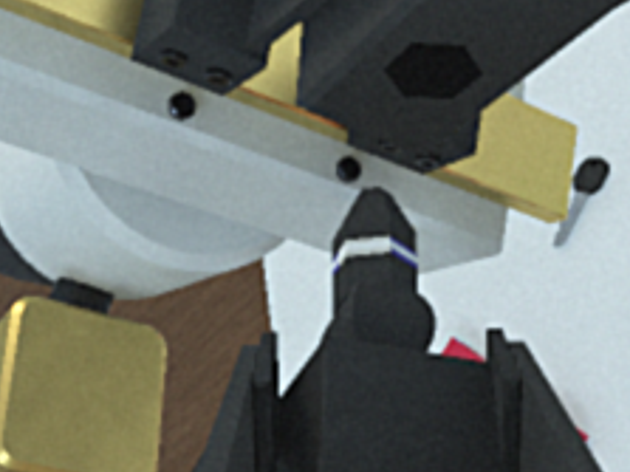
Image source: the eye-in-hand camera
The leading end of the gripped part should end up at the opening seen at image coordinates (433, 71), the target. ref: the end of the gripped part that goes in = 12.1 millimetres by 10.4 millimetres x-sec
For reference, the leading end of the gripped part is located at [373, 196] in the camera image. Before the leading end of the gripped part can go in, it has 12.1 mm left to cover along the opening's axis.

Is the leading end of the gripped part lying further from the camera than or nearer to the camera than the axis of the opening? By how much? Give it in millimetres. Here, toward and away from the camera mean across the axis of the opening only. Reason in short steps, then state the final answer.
Leading end at [373, 196], opening at [433, 71]
Gap along the axis ≈ 12.1 mm
Pushed straight in, it lands at [375, 126]
Its miss has a component of 55.1 px further from the camera
Scale that way ≈ 4.16 px/mm
Offset = 55.1 / 4.16 = 13.2 mm
So: 13.2 mm further

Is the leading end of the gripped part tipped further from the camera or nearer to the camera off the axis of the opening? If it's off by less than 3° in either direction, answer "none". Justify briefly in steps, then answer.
If it were straight, the gripped part would be seen about 58° from end-on
It's seen about 56° from end-on
Its back end leans 58 - 56 = 2° nearer to the camera, so its leading end points further from the camera
So: none

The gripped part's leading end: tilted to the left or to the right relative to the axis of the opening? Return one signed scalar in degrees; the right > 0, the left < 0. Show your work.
Leading end at [373, 196]
30 mm back along its center line: [375, 386]
If it were straight, that would be at [368, 389]
The difference has a component of 7.8 px to the right
At about 7.58 px/mm, that's 7.8 / 7.58 = 1.0 mm
Its back end leans asin(1.0 / 30) = 2° that way, so its leading end points to the left
So: -2

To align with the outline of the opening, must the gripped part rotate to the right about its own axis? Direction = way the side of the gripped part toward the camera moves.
Yes
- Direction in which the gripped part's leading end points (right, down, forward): [0.01, -0.87, 0.50]
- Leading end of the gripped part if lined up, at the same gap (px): [433, 144]
